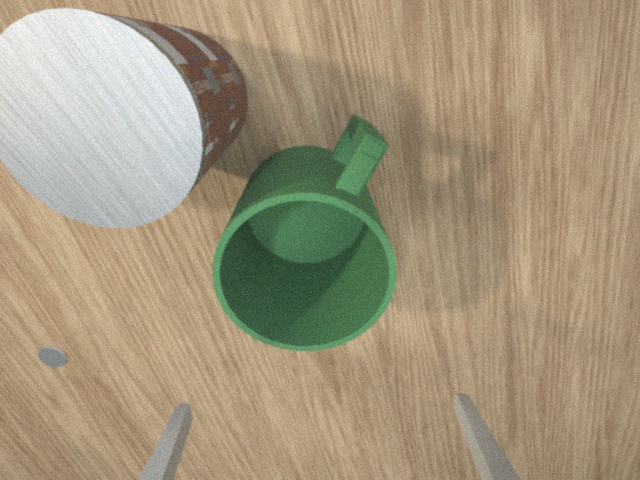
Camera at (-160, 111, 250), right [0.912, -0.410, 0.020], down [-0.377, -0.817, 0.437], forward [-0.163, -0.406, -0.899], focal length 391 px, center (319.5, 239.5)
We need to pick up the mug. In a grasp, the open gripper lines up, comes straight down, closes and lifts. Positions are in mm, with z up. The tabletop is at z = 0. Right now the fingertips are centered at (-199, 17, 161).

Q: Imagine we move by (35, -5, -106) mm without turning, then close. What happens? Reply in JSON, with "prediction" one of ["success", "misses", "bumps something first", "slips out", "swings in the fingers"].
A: {"prediction": "success"}

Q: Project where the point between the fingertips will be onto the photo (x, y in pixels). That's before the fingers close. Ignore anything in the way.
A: (379, 234)

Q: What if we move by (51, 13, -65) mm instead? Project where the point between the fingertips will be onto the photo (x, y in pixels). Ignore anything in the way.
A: (413, 226)

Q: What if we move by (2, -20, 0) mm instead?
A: (354, 441)

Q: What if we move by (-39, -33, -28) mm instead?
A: (271, 429)

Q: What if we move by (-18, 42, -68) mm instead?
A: (241, 229)

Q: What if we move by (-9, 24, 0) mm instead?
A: (263, 361)

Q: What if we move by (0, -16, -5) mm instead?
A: (341, 423)

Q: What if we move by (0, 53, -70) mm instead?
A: (267, 189)

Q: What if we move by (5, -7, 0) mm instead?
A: (346, 414)
